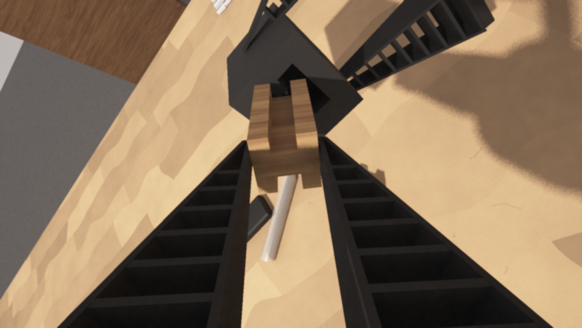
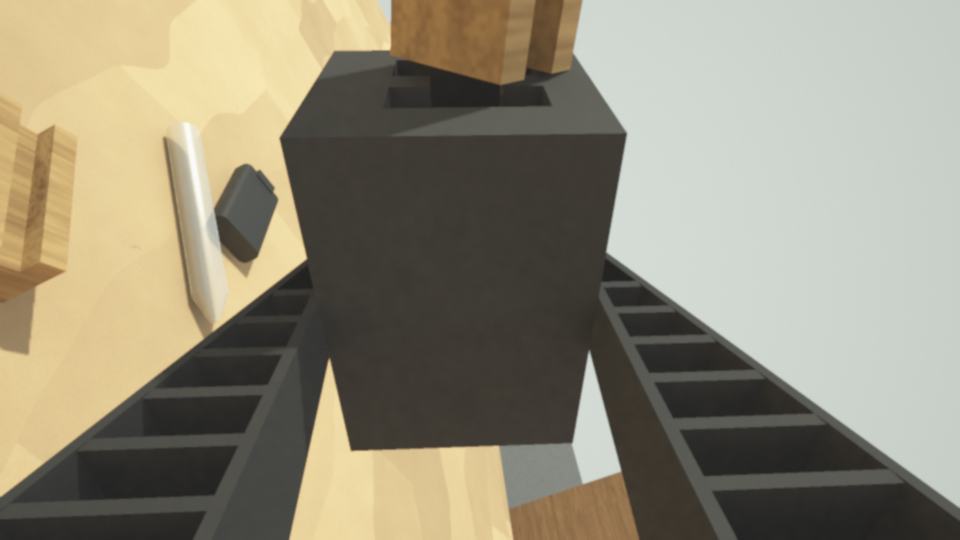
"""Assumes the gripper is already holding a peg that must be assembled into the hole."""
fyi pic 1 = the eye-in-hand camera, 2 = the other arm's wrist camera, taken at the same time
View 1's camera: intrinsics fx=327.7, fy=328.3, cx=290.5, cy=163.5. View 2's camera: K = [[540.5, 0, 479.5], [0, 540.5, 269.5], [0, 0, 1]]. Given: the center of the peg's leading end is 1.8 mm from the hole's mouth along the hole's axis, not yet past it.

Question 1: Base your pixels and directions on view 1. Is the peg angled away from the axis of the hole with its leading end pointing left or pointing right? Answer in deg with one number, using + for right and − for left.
+7
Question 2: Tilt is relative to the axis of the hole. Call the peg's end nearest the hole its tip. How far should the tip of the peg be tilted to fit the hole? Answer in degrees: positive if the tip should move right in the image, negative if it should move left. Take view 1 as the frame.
-7°
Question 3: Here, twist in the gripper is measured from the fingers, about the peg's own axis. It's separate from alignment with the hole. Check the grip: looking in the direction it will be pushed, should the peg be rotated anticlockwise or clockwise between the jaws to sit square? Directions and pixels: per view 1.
It should be rotated clockwise between the jaws.
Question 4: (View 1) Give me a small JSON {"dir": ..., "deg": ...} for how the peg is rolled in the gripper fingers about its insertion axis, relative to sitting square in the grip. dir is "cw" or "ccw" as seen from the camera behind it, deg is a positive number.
{"dir": "ccw", "deg": 5}
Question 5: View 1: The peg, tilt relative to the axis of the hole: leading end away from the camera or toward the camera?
away
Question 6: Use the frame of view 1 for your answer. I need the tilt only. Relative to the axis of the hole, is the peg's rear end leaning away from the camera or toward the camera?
toward
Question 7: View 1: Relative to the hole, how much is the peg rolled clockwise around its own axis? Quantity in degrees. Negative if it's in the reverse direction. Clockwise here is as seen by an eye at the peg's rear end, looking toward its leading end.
+39
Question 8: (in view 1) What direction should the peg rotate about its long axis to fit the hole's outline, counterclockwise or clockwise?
counterclockwise
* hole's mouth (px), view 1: (292, 102)
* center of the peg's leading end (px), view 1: (283, 105)
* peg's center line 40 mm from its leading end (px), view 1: (286, 157)
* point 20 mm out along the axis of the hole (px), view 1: (302, 124)
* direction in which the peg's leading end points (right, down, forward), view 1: [-0.04, -0.56, 0.83]
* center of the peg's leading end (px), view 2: (482, 62)
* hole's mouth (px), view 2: (466, 80)
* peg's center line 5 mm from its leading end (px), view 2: (486, 28)
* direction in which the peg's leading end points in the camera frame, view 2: [-0.11, 0.85, 0.52]
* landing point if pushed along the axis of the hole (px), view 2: (482, 74)
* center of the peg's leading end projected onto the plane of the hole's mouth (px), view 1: (282, 104)
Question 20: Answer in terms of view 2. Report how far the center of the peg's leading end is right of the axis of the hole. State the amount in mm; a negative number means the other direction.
+2.7
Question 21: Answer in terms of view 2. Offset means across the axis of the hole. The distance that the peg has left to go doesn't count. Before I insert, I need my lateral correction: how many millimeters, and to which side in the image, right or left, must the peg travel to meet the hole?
2.7 mm, left
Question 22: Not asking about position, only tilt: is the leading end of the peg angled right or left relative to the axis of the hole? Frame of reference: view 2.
left
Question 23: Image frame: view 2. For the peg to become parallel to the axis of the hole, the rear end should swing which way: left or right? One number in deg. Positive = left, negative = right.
+6
